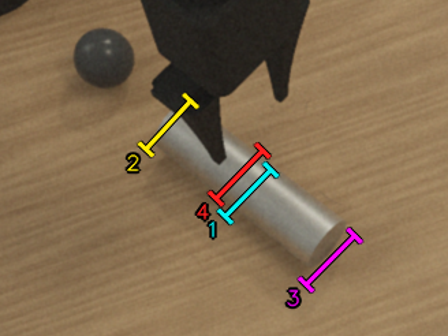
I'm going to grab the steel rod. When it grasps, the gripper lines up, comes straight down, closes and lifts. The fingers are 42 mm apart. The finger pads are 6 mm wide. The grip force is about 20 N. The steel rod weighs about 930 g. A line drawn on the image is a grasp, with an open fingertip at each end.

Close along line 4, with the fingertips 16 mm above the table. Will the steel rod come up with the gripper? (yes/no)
yes
